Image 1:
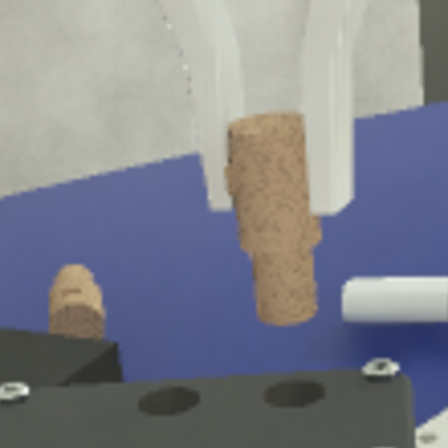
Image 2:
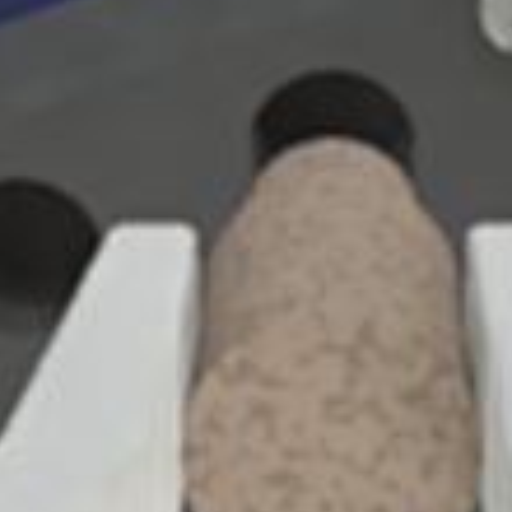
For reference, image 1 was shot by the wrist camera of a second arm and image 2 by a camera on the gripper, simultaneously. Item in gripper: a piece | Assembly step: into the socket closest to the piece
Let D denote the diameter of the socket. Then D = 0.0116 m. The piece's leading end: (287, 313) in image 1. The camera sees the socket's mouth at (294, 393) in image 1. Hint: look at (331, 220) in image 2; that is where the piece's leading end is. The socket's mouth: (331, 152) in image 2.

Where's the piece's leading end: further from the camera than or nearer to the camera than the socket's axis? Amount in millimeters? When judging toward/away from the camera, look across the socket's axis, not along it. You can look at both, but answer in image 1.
0.2 mm further
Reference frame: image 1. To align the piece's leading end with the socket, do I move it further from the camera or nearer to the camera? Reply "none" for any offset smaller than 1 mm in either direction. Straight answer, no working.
none
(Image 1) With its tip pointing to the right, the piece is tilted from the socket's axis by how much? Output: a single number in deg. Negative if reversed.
0
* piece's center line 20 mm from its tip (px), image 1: (277, 204)
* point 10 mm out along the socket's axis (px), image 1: (289, 342)
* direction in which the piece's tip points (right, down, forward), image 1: [0.05, 0.89, 0.46]
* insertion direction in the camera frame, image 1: [0.05, 0.89, 0.46]
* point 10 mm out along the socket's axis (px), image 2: (332, 197)
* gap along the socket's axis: 15.3 mm
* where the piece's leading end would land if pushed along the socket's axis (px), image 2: (331, 149)
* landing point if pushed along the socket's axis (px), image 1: (294, 393)
